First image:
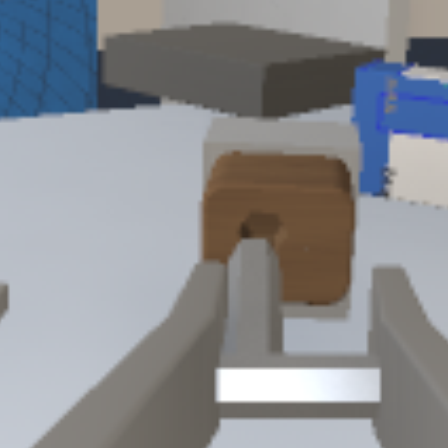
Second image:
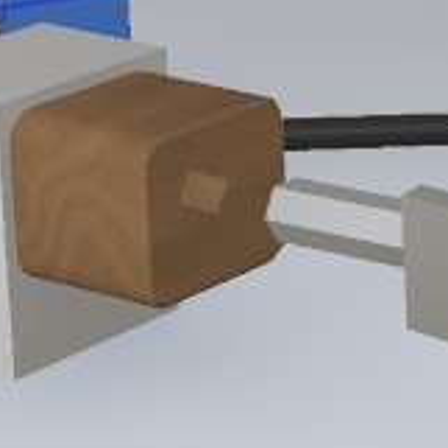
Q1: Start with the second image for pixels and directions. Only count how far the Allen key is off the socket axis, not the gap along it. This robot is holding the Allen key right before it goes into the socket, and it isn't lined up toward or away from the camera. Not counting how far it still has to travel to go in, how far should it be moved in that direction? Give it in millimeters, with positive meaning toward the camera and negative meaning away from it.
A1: -1.0 mm
